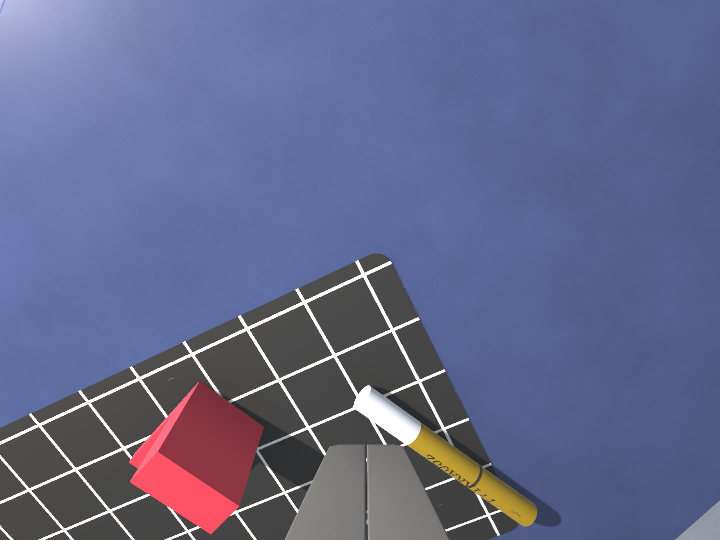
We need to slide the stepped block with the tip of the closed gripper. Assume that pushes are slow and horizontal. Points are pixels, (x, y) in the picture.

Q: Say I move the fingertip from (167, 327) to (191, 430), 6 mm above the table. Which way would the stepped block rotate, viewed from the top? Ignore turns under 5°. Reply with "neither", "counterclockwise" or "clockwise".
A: counterclockwise
